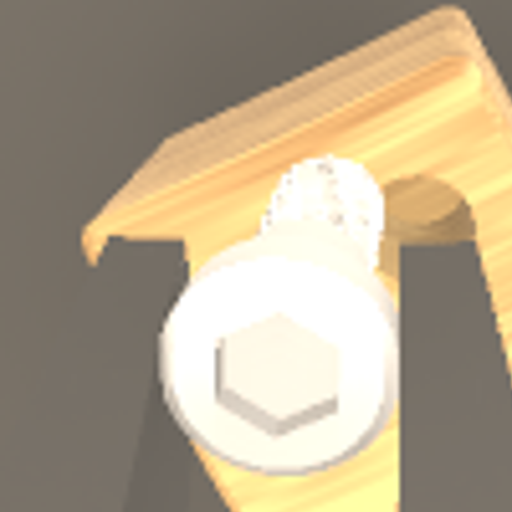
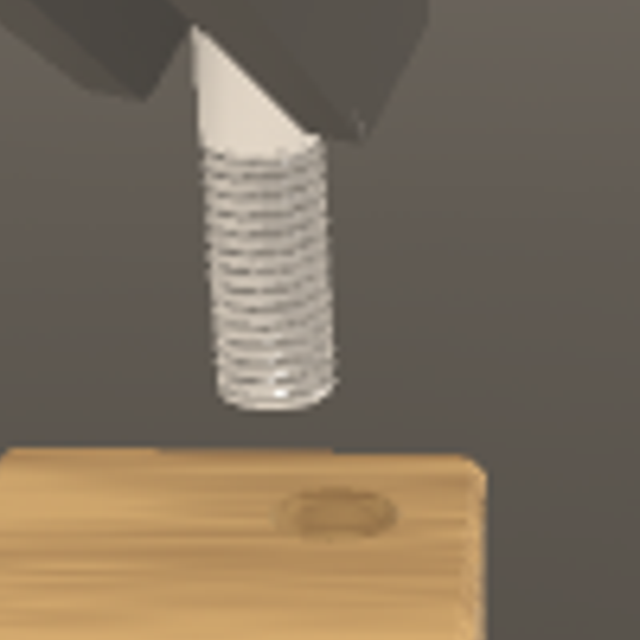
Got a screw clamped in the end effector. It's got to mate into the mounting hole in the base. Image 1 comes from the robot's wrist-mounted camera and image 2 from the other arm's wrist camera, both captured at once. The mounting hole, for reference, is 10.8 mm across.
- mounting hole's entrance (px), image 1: [417, 229]
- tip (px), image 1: [329, 207]
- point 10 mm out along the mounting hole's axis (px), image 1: [416, 255]
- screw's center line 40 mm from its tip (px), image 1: [283, 354]
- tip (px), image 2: [277, 387]
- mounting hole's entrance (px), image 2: [333, 514]
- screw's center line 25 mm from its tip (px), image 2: [259, 101]
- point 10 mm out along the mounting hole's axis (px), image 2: [331, 402]
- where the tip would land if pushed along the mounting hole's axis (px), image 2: [279, 477]
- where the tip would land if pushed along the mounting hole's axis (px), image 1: [334, 188]
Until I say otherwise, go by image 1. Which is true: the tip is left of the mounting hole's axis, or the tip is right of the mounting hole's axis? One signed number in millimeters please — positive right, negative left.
-8
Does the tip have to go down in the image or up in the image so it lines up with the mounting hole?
down
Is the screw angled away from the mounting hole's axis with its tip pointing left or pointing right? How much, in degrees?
right, 1 degree
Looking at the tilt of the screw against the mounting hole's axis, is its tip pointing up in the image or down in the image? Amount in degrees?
up, 2 degrees
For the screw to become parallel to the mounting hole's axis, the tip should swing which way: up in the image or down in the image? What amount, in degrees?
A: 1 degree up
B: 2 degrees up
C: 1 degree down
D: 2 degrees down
D
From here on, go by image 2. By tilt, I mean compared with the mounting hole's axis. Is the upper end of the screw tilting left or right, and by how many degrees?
Left, 2 degrees
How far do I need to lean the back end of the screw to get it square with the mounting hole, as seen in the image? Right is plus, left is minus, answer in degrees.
2°
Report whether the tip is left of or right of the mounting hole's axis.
left
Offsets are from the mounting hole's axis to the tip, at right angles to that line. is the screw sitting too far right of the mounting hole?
no
